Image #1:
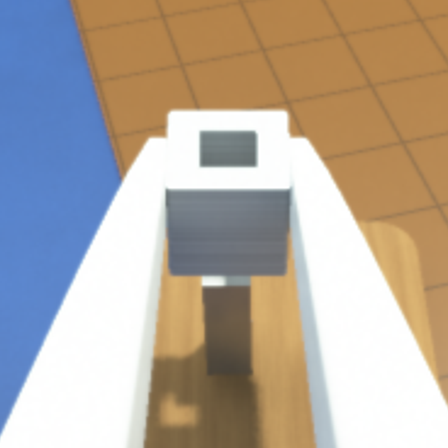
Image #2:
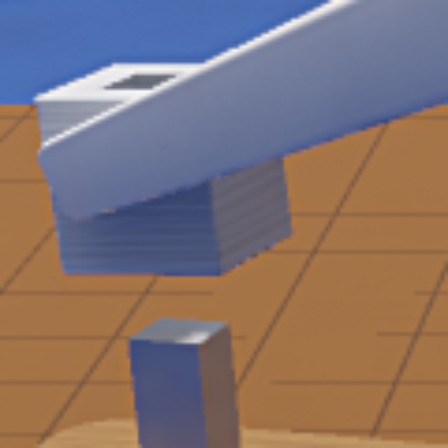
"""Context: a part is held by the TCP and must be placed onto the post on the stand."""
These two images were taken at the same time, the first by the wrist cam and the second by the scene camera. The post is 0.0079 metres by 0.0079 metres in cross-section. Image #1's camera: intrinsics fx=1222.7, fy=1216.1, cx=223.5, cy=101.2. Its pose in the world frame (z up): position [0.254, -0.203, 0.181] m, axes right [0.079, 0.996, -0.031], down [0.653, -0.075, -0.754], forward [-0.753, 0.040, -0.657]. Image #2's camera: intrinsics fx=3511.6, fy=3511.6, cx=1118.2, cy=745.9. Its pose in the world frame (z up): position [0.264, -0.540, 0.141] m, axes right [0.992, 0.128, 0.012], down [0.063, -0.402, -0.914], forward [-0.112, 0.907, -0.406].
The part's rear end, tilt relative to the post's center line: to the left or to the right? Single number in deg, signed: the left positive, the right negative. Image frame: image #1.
-2

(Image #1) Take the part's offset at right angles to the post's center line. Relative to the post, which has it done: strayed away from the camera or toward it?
toward

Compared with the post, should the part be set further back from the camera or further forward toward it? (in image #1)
Further back

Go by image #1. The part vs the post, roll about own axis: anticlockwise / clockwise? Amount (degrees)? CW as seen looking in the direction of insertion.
0 degrees

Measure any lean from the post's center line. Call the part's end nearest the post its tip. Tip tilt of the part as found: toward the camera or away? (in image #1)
As found, the tip is tilted 3° toward the camera.
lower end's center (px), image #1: [227, 236]
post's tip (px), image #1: [225, 267]
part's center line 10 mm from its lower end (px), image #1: [228, 189]
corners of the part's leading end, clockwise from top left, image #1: [172, 197], [283, 197], [287, 277], [168, 277]
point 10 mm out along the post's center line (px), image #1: [223, 225]
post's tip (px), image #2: [179, 330]
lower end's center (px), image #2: [179, 254]
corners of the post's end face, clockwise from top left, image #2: [127, 338], [161, 317], [229, 322], [197, 344]
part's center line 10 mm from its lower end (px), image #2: [166, 160]
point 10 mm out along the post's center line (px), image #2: [170, 238]
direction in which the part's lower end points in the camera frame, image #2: [0.04, 0.93, 0.37]
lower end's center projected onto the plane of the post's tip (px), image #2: [187, 329]
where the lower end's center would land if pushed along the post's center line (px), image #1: [229, 270]

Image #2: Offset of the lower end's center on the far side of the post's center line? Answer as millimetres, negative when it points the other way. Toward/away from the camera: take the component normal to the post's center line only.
0
